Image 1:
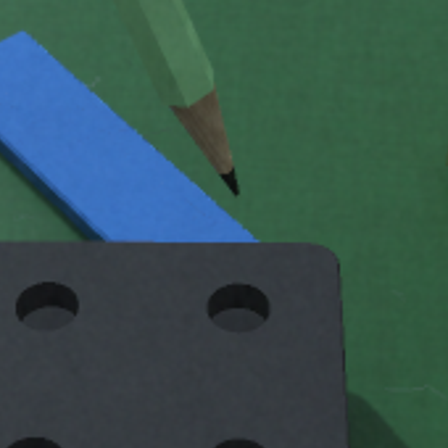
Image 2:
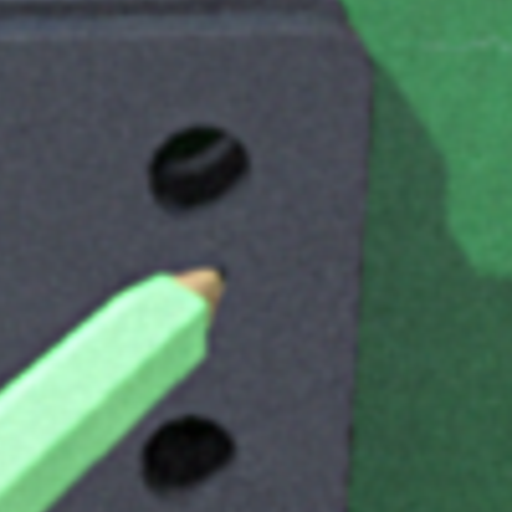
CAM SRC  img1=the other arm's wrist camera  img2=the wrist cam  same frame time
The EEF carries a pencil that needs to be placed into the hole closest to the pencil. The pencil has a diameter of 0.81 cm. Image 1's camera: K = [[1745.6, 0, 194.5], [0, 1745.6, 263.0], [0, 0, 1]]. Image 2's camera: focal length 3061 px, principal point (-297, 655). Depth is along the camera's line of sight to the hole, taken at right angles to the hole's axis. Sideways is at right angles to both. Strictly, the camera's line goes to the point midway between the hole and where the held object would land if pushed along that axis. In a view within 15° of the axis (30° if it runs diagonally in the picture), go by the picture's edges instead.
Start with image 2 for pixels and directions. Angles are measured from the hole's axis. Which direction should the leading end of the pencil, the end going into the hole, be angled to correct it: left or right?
left

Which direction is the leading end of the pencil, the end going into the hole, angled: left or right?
right

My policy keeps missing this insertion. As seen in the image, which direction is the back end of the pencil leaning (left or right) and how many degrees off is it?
Left, 17 degrees

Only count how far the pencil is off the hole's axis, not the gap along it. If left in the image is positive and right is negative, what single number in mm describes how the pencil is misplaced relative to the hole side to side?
+0.7 mm

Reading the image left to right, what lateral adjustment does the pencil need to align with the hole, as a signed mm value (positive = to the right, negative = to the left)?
+0.7 mm

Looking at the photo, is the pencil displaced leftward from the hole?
Yes

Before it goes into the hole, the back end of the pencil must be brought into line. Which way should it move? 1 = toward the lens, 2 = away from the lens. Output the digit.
2

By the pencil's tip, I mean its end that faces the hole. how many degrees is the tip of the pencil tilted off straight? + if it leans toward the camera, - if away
-13°
